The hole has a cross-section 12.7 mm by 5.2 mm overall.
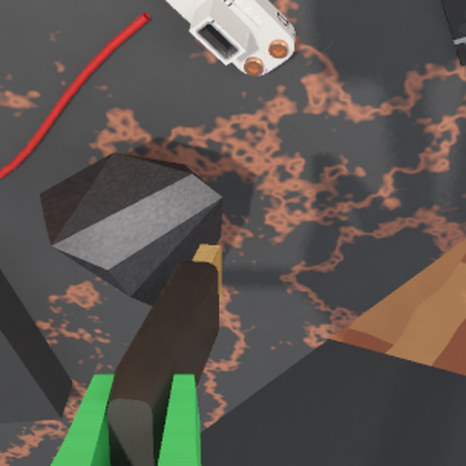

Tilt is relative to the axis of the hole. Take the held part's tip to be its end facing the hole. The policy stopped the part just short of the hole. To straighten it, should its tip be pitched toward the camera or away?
Its tip should be pitched toward the camera.
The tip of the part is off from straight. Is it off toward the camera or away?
away
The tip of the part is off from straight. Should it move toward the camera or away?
toward
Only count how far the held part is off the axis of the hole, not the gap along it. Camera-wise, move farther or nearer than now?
Farther
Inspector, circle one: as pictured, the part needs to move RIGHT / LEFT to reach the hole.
Left
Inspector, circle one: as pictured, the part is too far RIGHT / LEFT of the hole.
Right
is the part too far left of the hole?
no
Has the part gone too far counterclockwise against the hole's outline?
No
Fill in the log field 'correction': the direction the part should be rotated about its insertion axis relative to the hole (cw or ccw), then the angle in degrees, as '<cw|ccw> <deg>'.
ccw 40
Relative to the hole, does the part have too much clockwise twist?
Yes.
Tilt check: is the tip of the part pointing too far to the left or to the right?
right
